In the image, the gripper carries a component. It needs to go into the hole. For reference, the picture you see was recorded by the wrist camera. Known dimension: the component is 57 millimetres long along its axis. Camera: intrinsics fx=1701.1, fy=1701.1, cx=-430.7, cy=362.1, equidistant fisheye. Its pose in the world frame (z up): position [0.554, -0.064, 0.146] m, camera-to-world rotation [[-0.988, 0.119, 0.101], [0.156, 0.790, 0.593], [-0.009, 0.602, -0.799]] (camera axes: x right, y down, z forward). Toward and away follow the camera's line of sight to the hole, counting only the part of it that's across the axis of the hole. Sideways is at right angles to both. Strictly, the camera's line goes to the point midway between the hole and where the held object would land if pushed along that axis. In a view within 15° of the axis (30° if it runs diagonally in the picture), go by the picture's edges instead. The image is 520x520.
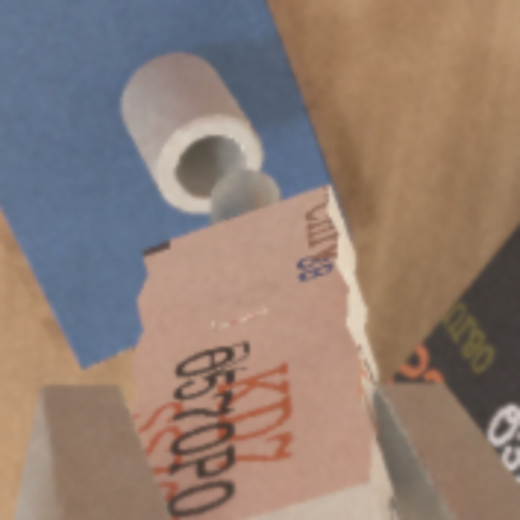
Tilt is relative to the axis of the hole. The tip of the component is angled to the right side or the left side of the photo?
It is angled to the right side.

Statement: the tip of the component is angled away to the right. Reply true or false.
true

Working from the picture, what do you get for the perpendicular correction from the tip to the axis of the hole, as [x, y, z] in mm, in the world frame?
[-0.2, 2.7, 0.0]

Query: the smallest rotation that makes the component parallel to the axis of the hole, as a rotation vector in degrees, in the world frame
[-12, -18, 0]

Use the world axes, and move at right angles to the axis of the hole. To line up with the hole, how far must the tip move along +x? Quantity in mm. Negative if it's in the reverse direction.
-0.2

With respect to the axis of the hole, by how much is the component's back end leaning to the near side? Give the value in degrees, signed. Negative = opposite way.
19

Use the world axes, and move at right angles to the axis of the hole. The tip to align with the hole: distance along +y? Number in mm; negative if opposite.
2.7
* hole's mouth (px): (211, 167)
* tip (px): (246, 202)
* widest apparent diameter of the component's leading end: 72 px
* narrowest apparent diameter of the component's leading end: 69 px
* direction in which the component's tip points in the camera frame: [0.34, -0.44, 0.84]
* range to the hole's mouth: 15.9 cm
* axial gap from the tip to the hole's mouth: 10.4 mm
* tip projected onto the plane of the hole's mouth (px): (210, 141)
